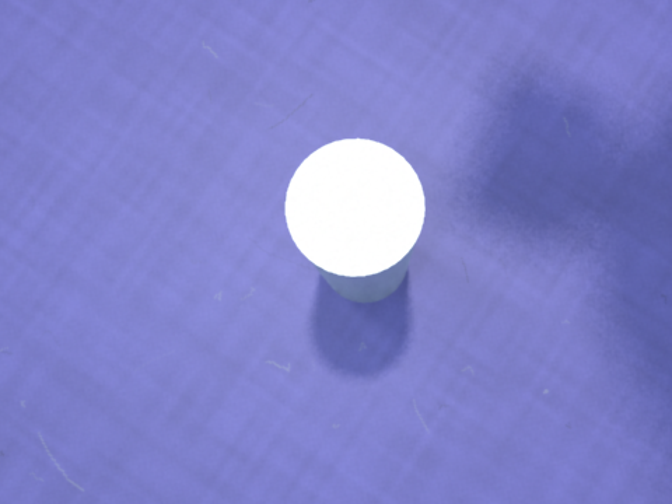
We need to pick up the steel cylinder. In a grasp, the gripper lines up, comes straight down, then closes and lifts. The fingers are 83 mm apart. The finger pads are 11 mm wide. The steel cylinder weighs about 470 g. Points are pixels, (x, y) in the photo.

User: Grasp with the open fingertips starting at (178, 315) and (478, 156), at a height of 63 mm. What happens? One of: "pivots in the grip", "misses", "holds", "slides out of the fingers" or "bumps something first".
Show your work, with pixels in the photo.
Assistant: Way in: clear.
The fingers overlap it by 42 mm from their tips.
Width at the pads: 29 mm
Once gripped, the pads press on it head-on.
Weight: about 470 g
Center of mass: (361, 239), 3 mm horizontally from the middle of where it's gripped
The pads can hold that.
Answer: holds
